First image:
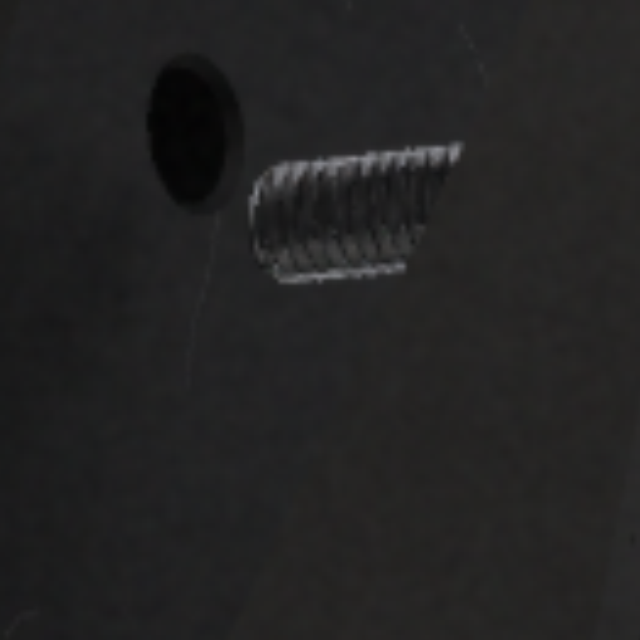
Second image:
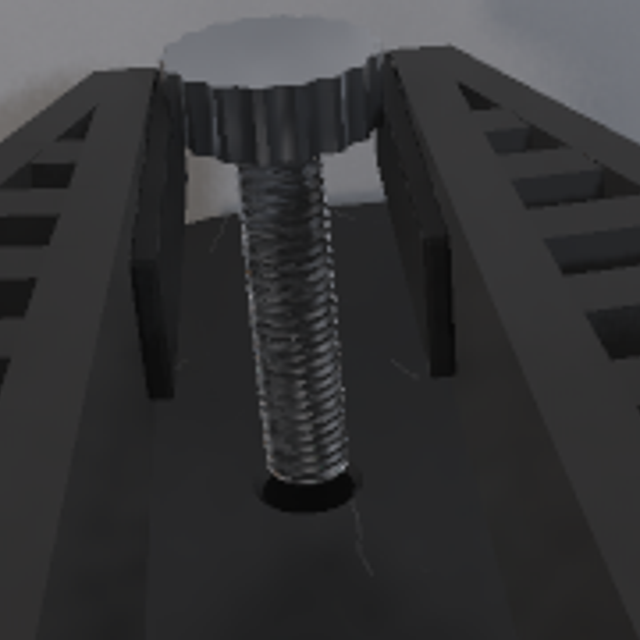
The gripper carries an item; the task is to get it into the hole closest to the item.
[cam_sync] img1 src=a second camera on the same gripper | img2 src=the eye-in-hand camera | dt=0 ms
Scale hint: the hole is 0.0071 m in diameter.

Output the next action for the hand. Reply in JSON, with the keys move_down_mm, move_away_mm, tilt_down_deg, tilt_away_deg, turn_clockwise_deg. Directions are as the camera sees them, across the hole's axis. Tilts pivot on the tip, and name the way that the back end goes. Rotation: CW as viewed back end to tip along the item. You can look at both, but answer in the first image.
{"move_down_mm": -5.0, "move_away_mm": 2.9, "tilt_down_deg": 0, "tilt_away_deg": 0, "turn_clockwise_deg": 0}
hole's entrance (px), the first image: (197, 134)
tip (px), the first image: (277, 224)
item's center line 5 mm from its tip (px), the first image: (365, 215)
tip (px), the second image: (308, 464)
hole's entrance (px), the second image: (308, 481)
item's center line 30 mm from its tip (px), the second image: (273, 88)
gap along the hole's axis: 6 mm
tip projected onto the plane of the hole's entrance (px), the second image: (314, 525)
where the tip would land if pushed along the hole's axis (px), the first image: (175, 235)
